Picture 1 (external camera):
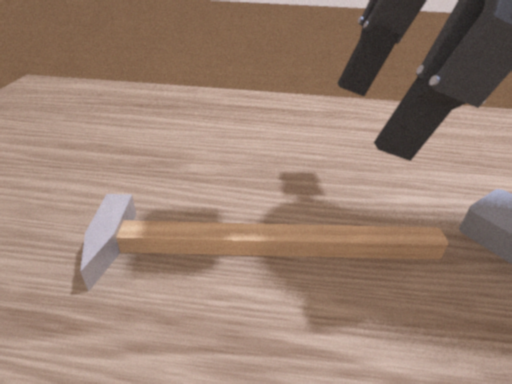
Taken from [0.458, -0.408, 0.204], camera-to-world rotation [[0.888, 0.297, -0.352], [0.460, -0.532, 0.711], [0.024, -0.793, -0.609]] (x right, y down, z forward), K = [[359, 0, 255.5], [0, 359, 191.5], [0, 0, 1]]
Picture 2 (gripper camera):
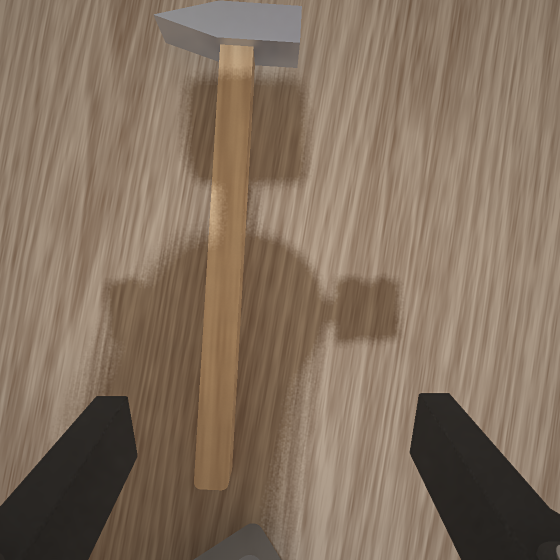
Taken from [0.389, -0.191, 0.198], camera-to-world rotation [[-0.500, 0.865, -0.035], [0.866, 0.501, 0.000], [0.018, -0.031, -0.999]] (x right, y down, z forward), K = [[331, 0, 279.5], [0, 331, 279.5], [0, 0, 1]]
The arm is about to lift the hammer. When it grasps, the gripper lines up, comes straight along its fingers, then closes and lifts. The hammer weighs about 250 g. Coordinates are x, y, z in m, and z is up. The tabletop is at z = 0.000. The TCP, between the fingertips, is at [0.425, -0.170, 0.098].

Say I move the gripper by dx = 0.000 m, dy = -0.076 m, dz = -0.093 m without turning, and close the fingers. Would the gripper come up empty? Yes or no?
Yes
